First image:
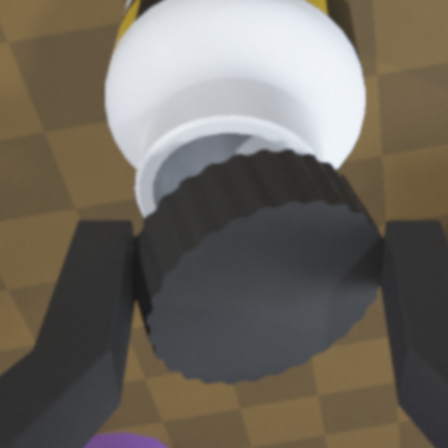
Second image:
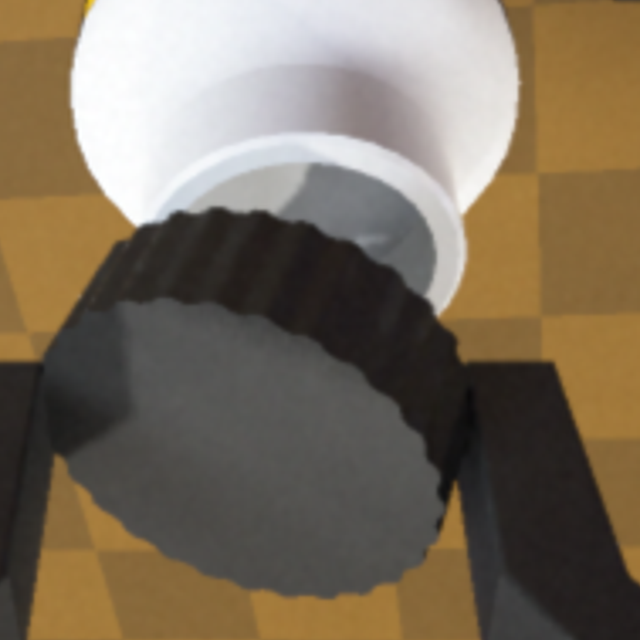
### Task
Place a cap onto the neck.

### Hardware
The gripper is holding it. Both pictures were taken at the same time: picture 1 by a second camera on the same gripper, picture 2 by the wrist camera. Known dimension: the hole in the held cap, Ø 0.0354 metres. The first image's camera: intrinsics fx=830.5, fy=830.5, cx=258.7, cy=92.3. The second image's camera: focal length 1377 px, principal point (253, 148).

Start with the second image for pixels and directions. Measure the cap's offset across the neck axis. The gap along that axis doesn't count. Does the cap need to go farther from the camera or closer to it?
Closer to the camera, by 0.8 mm.

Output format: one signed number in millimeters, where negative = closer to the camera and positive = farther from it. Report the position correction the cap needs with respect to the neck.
-0.8

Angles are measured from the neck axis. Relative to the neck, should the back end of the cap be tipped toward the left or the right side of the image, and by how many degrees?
Toward the right side, 19 degrees

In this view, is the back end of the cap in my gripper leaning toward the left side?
Yes

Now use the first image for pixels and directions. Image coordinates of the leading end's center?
(246, 243)

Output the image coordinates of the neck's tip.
(231, 195)

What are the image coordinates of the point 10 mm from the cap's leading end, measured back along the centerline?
(266, 287)

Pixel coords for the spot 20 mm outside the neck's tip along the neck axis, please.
(228, 279)

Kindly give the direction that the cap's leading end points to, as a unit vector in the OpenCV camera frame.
[-0.33, -0.55, 0.77]

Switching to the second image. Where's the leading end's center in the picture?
(275, 364)

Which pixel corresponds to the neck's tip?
(301, 265)

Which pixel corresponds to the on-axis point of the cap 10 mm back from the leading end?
(240, 440)

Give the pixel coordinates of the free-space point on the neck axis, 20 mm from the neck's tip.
(306, 415)

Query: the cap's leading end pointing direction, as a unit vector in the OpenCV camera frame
[0.33, -0.59, 0.74]

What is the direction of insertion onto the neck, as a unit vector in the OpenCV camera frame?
[0.00, -0.64, 0.77]

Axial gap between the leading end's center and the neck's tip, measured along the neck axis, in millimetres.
12.9 mm

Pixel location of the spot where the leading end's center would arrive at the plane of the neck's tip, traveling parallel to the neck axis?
(273, 271)

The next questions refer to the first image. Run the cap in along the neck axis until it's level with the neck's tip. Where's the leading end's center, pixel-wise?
(247, 191)
